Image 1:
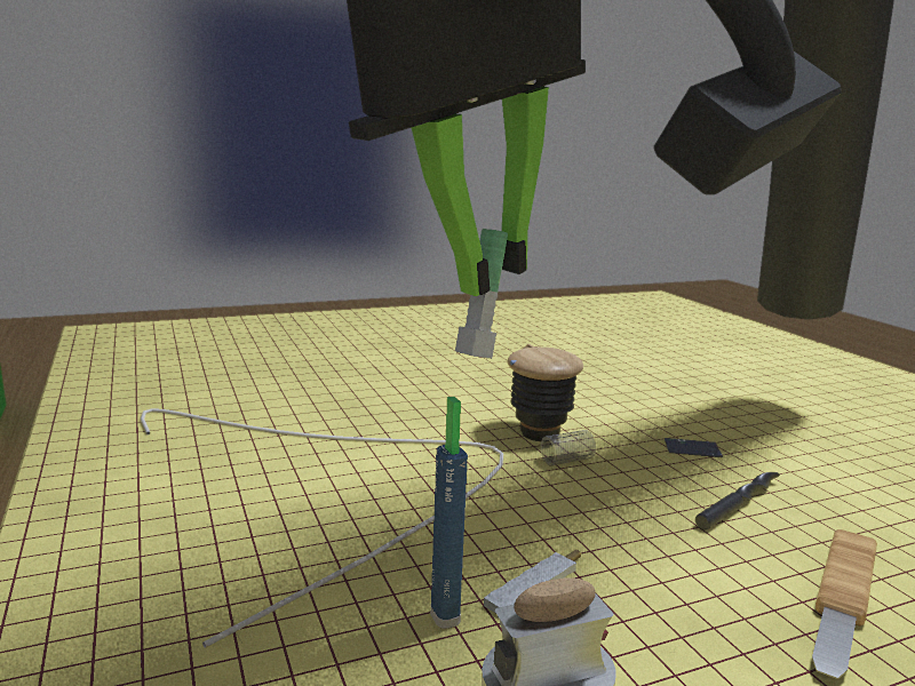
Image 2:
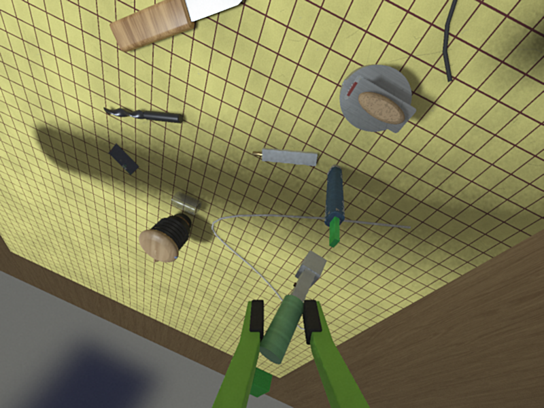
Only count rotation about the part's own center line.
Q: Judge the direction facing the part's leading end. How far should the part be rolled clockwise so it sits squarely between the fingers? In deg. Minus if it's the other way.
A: 14
